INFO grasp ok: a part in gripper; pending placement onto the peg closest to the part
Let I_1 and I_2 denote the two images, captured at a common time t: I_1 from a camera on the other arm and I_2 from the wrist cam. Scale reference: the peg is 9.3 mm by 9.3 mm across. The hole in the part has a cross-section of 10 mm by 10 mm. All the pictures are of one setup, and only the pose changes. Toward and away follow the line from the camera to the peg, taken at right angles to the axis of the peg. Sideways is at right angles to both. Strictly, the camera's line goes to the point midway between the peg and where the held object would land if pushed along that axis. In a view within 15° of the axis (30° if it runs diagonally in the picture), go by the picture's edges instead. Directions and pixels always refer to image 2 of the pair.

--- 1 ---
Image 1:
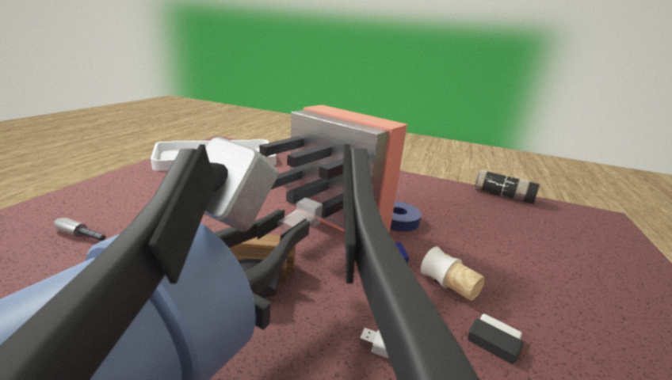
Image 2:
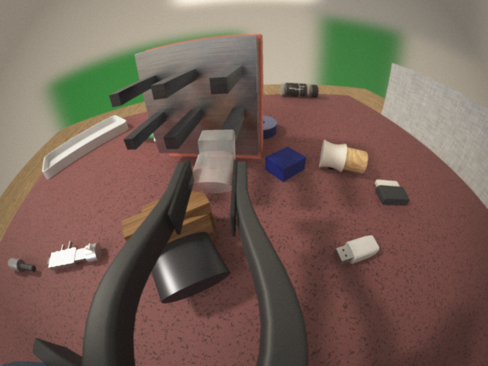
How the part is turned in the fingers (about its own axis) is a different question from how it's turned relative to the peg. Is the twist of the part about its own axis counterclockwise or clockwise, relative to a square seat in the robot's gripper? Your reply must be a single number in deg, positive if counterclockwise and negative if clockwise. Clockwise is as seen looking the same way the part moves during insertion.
0
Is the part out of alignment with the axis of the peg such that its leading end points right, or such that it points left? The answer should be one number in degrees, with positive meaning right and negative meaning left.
-7

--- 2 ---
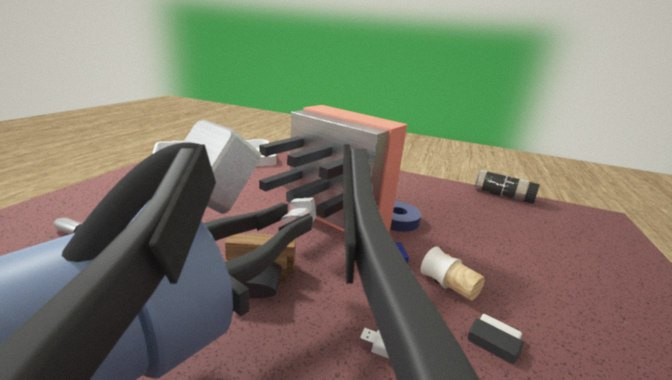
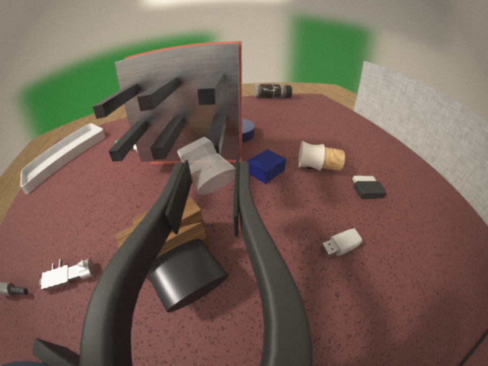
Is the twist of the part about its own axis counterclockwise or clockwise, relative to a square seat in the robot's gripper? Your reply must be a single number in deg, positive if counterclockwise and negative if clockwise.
19
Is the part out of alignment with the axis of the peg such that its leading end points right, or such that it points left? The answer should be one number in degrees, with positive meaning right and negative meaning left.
-20

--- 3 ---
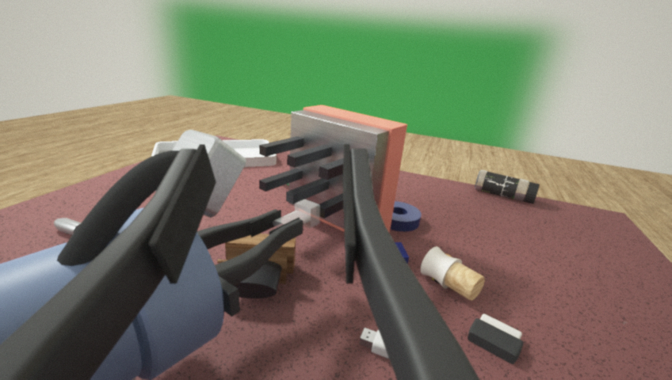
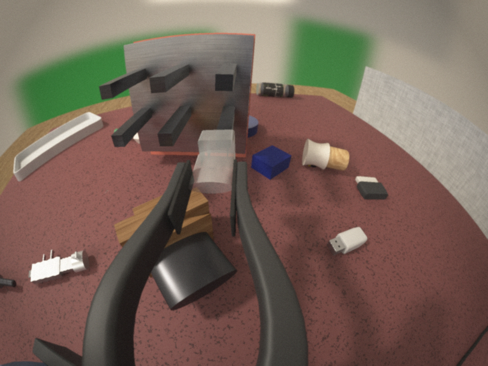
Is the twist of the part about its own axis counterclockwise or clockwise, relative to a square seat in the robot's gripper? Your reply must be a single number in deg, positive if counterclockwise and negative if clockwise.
0
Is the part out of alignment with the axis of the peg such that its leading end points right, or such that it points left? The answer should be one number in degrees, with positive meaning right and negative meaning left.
0

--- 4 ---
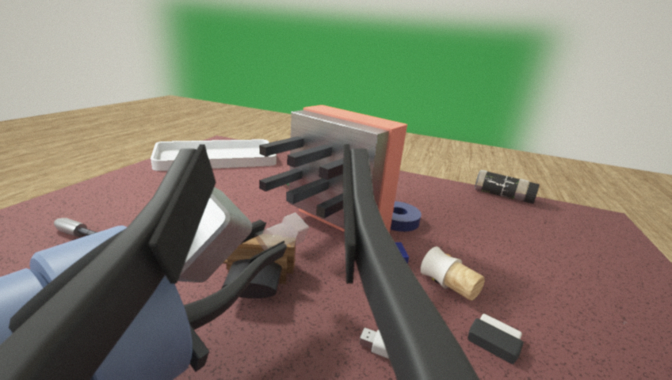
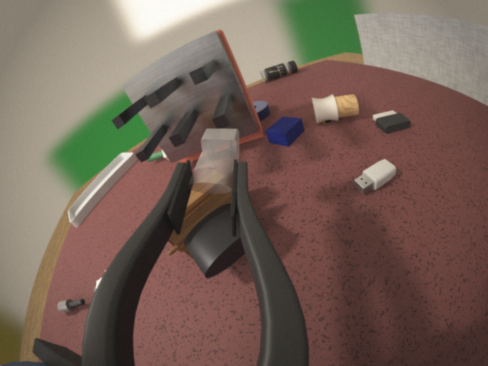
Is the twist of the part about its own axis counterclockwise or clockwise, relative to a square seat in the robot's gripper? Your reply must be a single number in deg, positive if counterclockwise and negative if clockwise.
0
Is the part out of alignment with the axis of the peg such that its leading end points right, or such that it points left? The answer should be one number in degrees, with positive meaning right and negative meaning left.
4

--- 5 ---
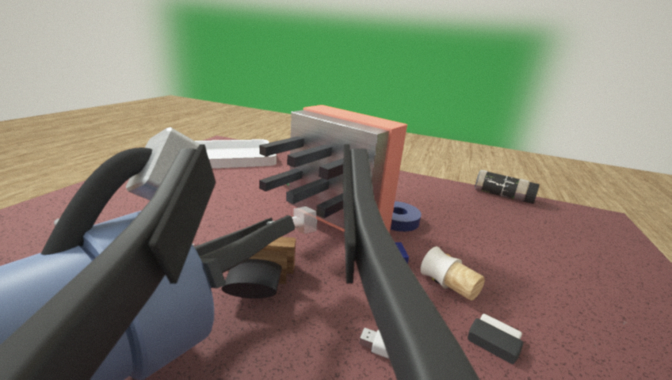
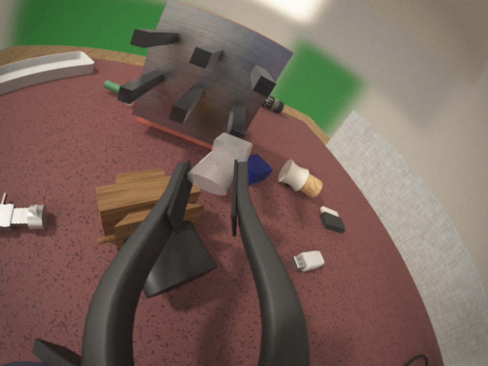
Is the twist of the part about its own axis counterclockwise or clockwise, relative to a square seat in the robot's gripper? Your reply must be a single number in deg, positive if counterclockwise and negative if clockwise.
-17
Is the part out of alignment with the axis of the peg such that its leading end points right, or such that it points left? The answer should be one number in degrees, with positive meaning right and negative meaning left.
17
